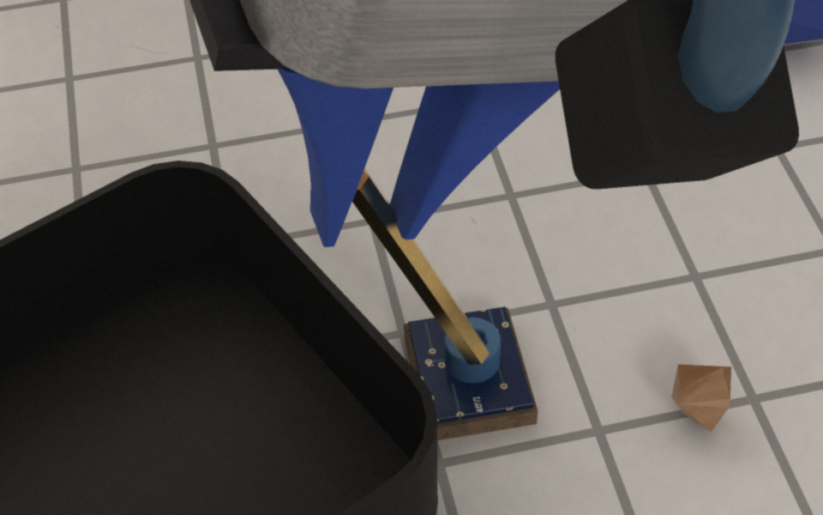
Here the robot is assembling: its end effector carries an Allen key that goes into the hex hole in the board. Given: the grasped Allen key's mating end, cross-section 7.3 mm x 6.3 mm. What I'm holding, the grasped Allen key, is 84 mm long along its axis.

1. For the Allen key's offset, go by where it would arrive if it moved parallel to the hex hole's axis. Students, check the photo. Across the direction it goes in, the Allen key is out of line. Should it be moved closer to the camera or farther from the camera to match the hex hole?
Farther
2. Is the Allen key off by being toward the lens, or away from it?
Toward the lens, 7.3 mm.
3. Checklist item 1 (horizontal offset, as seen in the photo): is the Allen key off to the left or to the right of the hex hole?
Right
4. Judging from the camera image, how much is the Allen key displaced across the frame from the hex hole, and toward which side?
1.3 mm toward the right
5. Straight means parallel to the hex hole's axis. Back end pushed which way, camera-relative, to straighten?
Away from the camera.
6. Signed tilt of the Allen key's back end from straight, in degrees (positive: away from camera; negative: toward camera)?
-4°
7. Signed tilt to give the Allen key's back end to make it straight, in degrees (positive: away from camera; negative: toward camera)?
+4°
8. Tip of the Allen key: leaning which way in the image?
Right
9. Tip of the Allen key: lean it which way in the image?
Left
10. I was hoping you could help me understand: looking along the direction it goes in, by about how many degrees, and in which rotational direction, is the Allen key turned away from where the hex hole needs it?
9° counterclockwise
